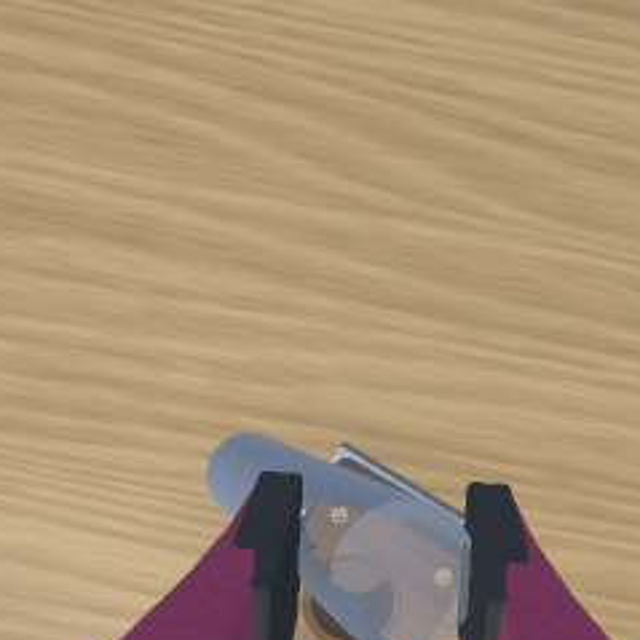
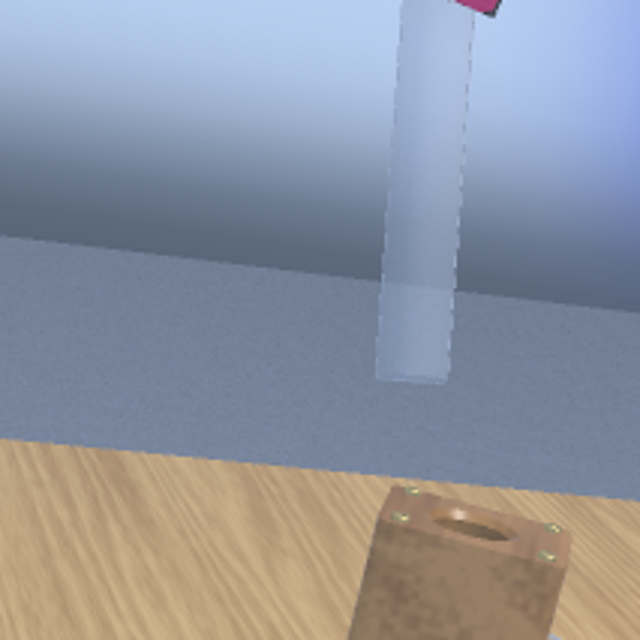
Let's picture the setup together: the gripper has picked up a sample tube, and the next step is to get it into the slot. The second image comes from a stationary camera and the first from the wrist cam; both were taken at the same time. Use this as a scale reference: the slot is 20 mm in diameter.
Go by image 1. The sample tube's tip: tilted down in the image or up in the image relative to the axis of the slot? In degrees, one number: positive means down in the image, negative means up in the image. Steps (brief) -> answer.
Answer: Tip at (248, 474)
50 mm back along its center line: (299, 507)
If it were straight, that would be at (205, 522)
The difference has a component of 12.6 px up in the image
At about 6.32 px/mm, that's 12.6 / 6.32 = 2.0 mm
Its rear end leans asin(2.0 / 50) = 2° that way, so its tip points down in the image
Answer: 2
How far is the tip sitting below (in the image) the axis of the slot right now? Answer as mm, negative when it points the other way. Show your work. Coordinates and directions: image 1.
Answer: Tip at (248, 474), slot at (351, 603)
Gap along the axis ≈ 38.3 mm
Pushed straight in, it lands at (269, 449)
Its miss has a component of 153.4 px up in the image
Scale that way ≈ 4.16 px/mm
Offset = 153.4 / 4.16 = 36.9 mm
Answer: -36.9
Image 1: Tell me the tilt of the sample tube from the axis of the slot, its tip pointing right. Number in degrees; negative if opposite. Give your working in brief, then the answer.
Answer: Tip at (248, 474)
50 mm back along its center line: (299, 507)
If it were straight, that would be at (205, 522)
The difference has a component of 92.3 px right
At about 6.4 px/mm, that's 92.3 / 6.4 = 14.4 mm
Its rear end leans asin(14.4 / 50) = 17° that way, so its tip points left
Answer: -17
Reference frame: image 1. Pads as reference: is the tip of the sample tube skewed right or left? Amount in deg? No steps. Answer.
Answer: left, 17°
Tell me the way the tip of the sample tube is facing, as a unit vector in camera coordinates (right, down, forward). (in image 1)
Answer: [-0.27, -0.06, 0.96]
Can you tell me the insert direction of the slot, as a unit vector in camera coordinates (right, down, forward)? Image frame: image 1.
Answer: [0.02, -0.10, 0.99]
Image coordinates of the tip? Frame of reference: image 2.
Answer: (411, 381)
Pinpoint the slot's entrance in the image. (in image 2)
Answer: (472, 524)
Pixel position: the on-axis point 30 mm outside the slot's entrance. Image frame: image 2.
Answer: (502, 410)
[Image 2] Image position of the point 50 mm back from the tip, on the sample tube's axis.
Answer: (426, 165)
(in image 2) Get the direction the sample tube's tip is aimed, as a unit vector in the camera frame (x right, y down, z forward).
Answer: [-0.07, 1.00, 0.04]
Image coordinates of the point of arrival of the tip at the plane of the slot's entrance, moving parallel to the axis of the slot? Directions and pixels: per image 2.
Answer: (372, 536)
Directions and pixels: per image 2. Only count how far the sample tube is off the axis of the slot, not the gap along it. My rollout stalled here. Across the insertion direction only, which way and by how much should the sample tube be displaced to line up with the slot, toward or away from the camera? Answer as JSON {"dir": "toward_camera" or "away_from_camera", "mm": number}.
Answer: {"dir": "away_from_camera", "mm": 34.8}
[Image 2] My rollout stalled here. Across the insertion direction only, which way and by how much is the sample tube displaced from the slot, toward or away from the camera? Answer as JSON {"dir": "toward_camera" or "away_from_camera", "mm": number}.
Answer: {"dir": "toward_camera", "mm": 34.8}
